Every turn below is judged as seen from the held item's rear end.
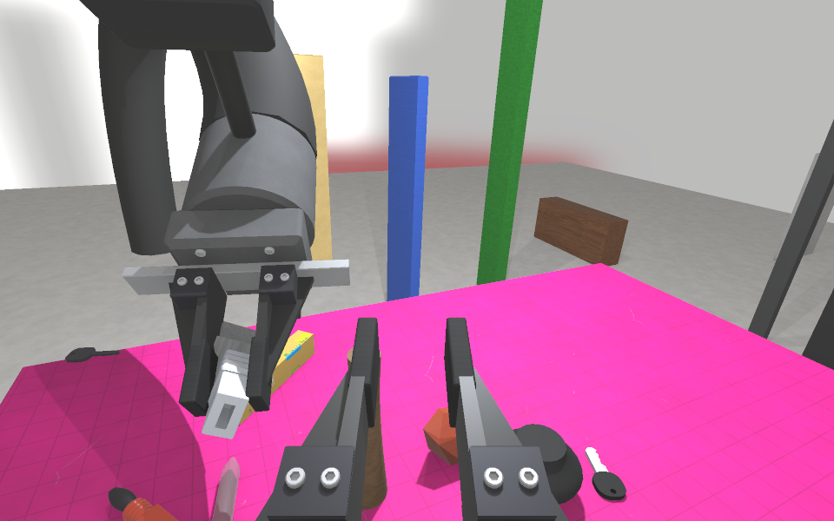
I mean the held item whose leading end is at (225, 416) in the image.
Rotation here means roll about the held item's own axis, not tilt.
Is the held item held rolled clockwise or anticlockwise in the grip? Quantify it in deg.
anticlockwise, 25°
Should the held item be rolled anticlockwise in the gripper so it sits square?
no
